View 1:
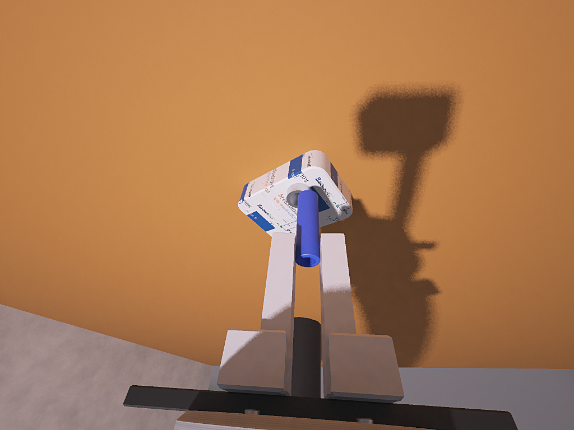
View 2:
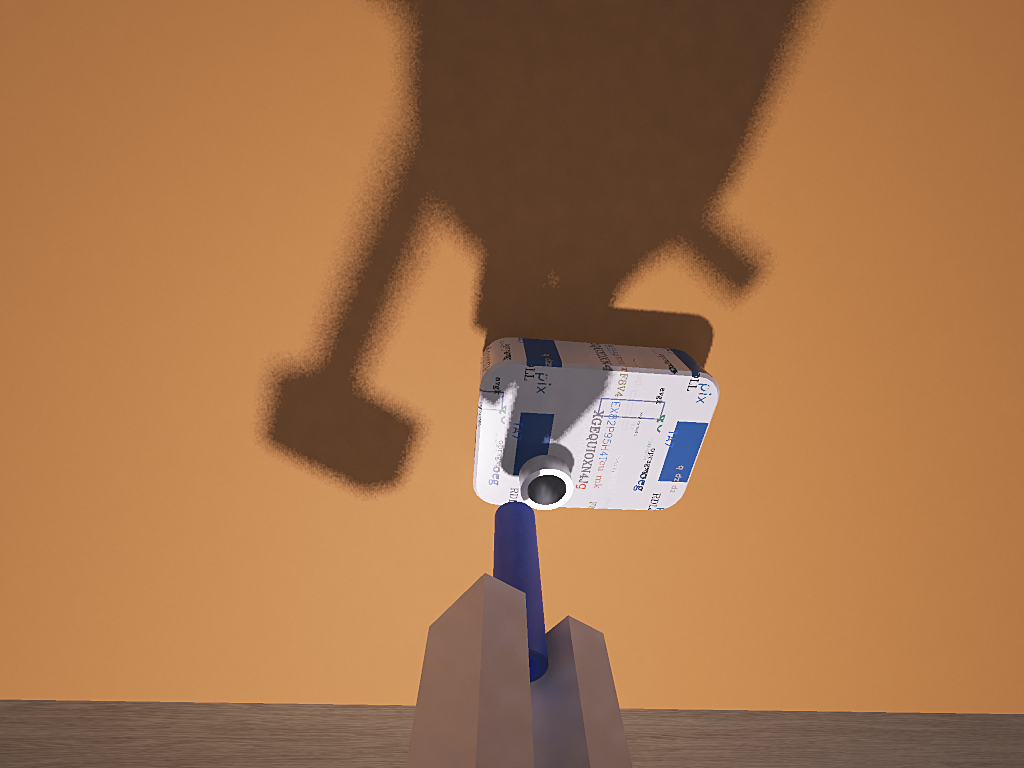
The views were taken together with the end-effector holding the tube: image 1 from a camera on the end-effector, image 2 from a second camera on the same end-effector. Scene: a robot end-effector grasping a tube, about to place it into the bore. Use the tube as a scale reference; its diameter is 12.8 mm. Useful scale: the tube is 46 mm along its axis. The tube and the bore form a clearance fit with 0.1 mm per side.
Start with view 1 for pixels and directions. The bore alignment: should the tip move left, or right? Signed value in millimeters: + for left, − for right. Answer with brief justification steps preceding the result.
Tip at (307, 197), bore at (299, 199)
Gap along the axis ≈ 7.5 mm
Pushed straight in, it lands at (308, 189)
Its miss has a component of 8.5 px right
Scale that way ≈ 1.5 px/mm
Offset = 8.5 / 1.5 = 5.7 mm
Answer: 5.7

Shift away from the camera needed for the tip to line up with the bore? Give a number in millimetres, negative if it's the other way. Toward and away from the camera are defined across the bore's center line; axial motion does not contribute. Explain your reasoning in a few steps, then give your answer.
View 1: tip at (307, 197), bore at (299, 199)
View 2: tip at (514, 516), bore at (546, 490)
Let g be the gap along the axis, d the offset away from view 1's camera, and s the offset to the right in view 1
s ≈ 5.7 mm
In view 1 it looks -2.0 mm out along the axis: 0.71 g + 0.7 d - 0.02 s = -2.0
In view 2 it looks 6.4 mm out along the axis: 0.67 g - 0.46 d - 0.58 s = 6.4
Solving: g = 7.4 mm, d = -10.2 mm
Answer: 10.2

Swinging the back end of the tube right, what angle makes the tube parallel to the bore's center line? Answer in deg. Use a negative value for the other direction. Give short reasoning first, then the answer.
Tip at (307, 197)
30 mm back along its center line: (307, 235)
If it were straight, that would be at (305, 235)
The difference has a component of 2.4 px right
At about 1.83 px/mm, that's 2.4 / 1.83 = 1.3 mm
Its back end leans asin(1.3 / 30) = 2° that way, so its tip points left
Answer: -2

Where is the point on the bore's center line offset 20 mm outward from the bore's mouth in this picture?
(296, 222)

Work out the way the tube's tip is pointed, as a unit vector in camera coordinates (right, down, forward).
[0.06, -0.75, 0.66]

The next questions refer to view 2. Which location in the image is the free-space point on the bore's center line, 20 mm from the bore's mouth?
(555, 537)

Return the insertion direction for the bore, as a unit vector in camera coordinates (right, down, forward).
[-0.05, -0.46, 0.89]

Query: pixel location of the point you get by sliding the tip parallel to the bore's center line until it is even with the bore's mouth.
(513, 500)

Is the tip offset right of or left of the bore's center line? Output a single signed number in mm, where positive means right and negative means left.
-11.4

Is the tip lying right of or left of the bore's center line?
Left
